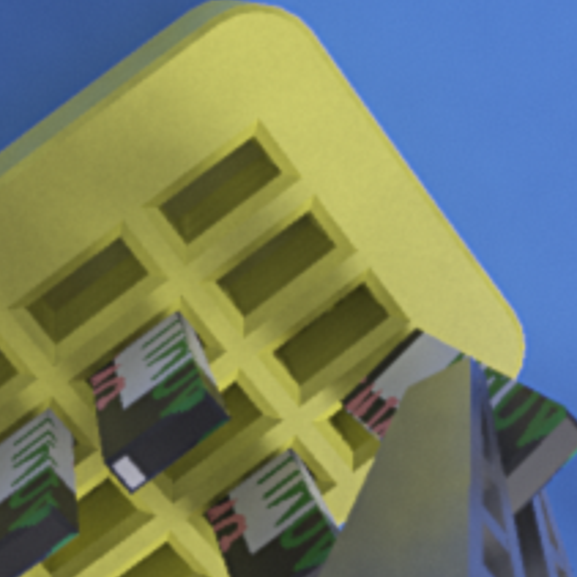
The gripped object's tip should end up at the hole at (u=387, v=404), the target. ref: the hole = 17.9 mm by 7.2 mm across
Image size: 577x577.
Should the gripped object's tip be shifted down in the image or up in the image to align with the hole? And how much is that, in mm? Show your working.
Tip at (387, 375), hole at (387, 404)
Gap along the axis ≈ 2.8 mm
Pushed straight in, it lands at (383, 370)
Its miss has a component of 34.8 px up in the image
Scale that way ≈ 6.1 px/mm
Offset = 34.8 / 6.1 = 5.7 mm
=> 5.7 mm down
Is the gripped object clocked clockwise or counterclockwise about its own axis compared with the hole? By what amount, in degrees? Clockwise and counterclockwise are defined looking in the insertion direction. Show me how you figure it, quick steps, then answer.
Across its tip, its midline runs from (353, 409) to (421, 342)
Matched to the hole, that would run from (351, 406) to (424, 345)
So it's rolled about 5° counterclockwise
=> 5° counterclockwise
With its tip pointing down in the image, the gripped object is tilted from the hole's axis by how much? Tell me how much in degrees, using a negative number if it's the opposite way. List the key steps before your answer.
Tip at (387, 375)
50 mm back along its center line: (519, 464)
If it were straight, that would be at (496, 499)
The difference has a component of 30.7 px up in the image
At about 7.8 px/mm, that's 30.7 / 7.8 = 3.9 mm
Its rear end leans asin(3.9 / 50) = 4° that way, so its tip points down in the image
=> +4
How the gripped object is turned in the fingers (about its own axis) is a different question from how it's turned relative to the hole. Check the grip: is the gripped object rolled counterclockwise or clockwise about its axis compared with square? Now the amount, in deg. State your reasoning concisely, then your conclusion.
Across its tip, its midline runs from (353, 409) to (421, 342)
Square in the fingers, that would run from (351, 406) to (424, 345)
So it's rolled about 5° counterclockwise
=> 5° counterclockwise
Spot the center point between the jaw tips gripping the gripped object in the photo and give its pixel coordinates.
(467, 409)
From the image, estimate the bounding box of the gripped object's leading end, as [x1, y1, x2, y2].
[345, 333, 429, 417]
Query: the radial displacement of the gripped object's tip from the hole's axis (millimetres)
5.7
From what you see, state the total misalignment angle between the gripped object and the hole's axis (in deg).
6
